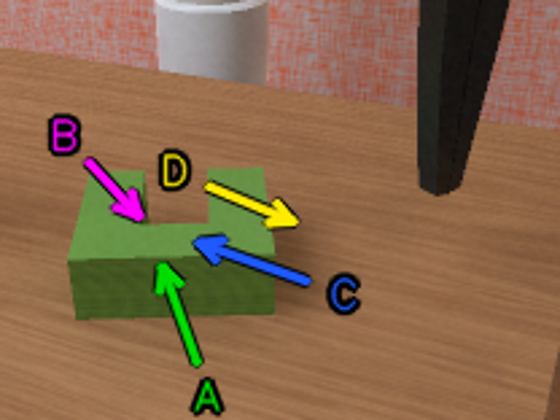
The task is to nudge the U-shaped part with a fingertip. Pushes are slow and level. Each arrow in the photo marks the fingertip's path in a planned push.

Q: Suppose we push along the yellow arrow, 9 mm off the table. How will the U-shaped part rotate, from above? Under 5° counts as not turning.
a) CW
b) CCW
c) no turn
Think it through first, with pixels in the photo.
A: The push goes from (208, 186) to (292, 221).
In the photo, it goes mostly right.
The center of mass is at (175, 243). Projected to the push's height, it's at (176, 253).
The push's line passes above the center of mass.
Pushing right, above the center of mass, turns it clockwise.
Answer: a
